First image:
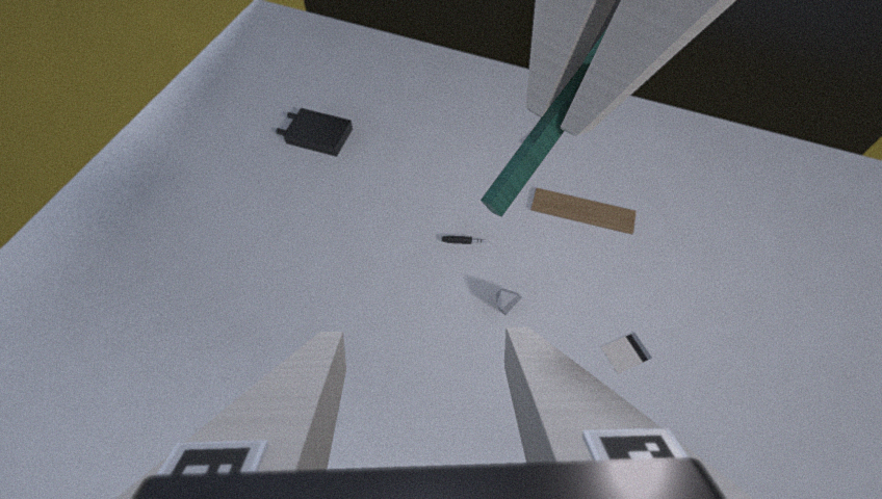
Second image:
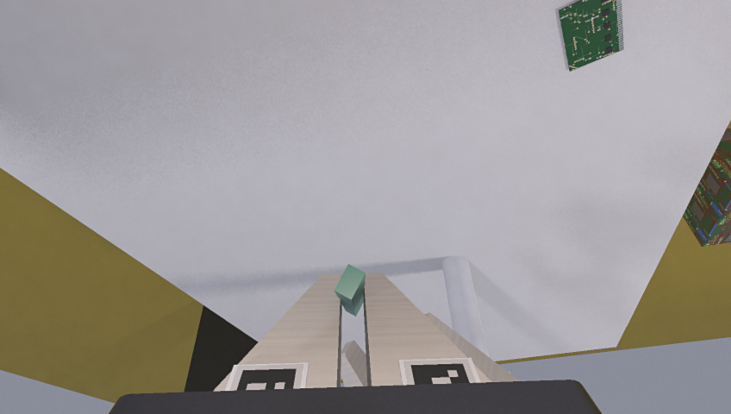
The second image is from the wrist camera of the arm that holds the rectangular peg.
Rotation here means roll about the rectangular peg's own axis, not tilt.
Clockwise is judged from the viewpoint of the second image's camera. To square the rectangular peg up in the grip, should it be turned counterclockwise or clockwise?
Counterclockwise
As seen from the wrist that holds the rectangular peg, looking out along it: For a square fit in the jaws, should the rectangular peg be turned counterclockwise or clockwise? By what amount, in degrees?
29.4° counterclockwise
